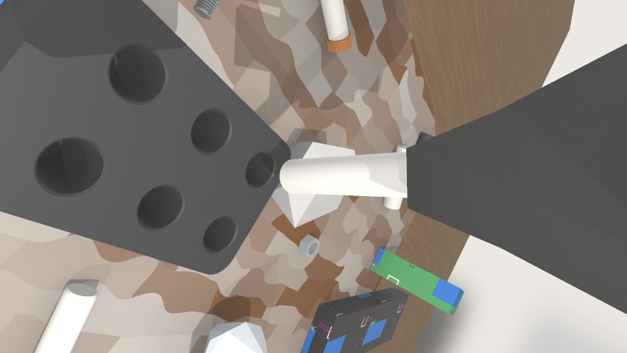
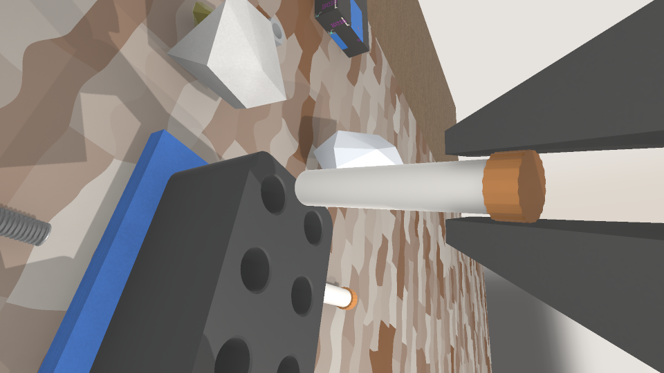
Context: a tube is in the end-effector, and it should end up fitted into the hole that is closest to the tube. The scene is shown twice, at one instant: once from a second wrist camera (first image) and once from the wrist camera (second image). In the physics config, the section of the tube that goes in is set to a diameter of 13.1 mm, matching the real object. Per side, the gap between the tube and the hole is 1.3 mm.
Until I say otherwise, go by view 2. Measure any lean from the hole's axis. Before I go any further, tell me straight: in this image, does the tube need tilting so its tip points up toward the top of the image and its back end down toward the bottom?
No
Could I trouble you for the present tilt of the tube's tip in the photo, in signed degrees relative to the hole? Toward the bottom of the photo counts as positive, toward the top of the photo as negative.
-6°
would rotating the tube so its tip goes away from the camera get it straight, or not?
no
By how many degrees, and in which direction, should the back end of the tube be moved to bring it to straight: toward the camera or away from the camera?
20°, away from the camera
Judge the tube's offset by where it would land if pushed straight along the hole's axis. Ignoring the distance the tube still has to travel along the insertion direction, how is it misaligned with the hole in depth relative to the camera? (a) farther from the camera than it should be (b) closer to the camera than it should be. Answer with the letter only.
b
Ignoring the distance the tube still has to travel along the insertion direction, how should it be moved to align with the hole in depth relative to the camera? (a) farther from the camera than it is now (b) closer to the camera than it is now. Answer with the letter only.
a
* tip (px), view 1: [291, 176]
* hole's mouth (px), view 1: [261, 170]
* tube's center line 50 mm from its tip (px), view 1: [400, 174]
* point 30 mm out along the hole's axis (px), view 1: [314, 195]
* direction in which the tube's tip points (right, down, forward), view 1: [-0.68, 0.01, 0.73]
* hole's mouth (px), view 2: [274, 194]
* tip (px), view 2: [307, 187]
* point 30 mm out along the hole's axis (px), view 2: [341, 182]
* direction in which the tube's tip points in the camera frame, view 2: [-0.68, 0.01, 0.73]
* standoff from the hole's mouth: 17.3 mm
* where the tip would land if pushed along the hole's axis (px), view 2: [269, 194]
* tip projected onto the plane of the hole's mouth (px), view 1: [262, 163]
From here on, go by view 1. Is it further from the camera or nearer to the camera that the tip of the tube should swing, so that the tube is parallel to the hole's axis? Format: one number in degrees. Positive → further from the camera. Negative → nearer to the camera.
-15
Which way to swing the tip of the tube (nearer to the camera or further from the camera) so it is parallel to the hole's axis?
nearer
